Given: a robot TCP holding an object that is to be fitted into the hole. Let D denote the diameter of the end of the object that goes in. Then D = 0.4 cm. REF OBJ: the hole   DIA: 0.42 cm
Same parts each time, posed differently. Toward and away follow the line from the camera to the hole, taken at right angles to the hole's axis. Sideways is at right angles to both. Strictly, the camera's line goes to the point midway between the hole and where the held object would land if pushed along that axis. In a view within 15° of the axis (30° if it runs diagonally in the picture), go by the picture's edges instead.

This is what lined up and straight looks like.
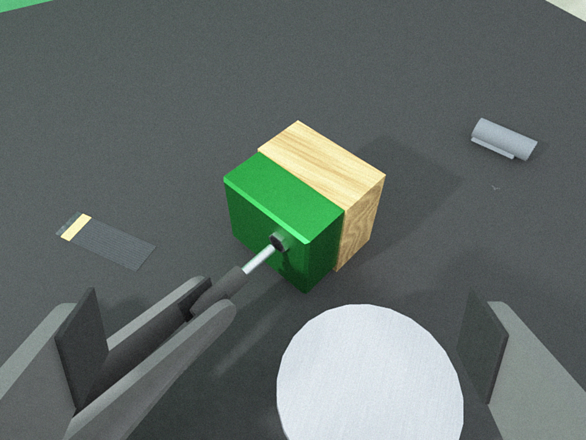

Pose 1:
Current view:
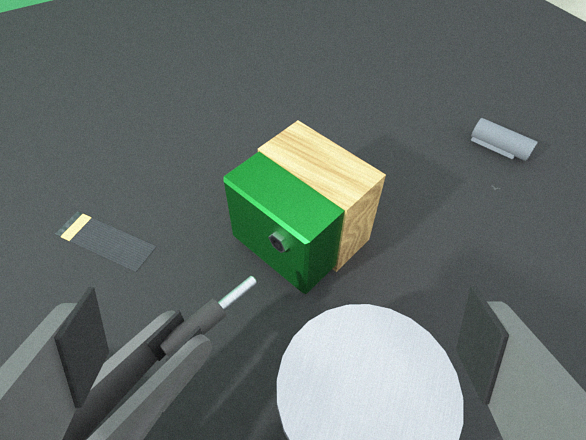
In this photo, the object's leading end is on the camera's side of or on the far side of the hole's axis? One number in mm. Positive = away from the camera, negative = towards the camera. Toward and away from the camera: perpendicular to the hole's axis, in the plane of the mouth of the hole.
-4.2
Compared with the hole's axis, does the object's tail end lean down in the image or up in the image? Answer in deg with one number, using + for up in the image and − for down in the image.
2
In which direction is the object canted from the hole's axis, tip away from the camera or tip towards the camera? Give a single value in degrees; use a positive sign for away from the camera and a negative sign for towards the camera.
-1
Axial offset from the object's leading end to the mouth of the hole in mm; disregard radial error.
19.0 mm
